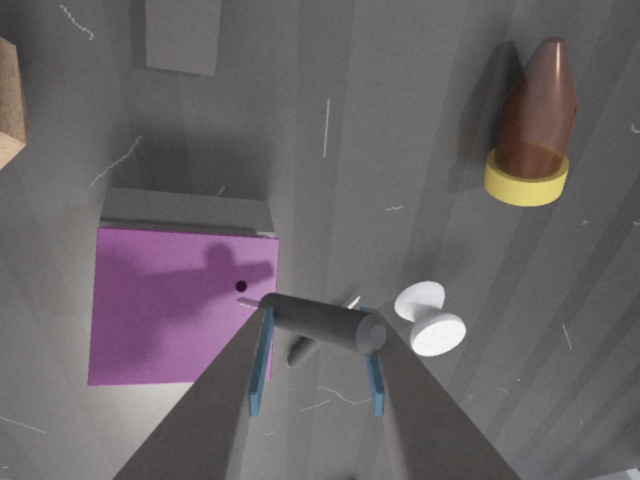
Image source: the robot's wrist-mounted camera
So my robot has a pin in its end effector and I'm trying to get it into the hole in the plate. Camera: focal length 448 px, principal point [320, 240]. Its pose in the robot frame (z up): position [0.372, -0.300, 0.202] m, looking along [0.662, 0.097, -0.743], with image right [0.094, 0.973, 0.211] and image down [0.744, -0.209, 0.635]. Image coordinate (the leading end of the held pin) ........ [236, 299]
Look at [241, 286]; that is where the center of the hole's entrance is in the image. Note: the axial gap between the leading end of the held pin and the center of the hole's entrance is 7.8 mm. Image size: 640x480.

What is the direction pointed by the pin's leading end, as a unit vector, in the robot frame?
[0.44, -0.53, -0.73]
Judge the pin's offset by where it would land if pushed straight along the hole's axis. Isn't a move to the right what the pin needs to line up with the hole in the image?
Yes
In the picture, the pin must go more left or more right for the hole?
More right
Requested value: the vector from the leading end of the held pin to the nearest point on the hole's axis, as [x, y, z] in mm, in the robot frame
[-1.5, 3.2, -2.0]
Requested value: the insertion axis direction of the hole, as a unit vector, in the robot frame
[0.58, -0.21, -0.79]
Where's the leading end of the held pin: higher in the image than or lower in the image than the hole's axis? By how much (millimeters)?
lower, 3.1 mm
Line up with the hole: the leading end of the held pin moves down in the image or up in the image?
up
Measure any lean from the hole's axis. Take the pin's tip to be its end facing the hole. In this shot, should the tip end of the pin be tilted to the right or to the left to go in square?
It should be tilted to the right.
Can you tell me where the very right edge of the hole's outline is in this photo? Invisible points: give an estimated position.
[247, 286]
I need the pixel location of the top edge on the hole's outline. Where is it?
[241, 280]
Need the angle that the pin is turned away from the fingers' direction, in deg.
42°
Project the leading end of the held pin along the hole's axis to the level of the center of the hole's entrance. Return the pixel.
[233, 295]
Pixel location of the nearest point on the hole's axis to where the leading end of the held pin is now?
[245, 289]
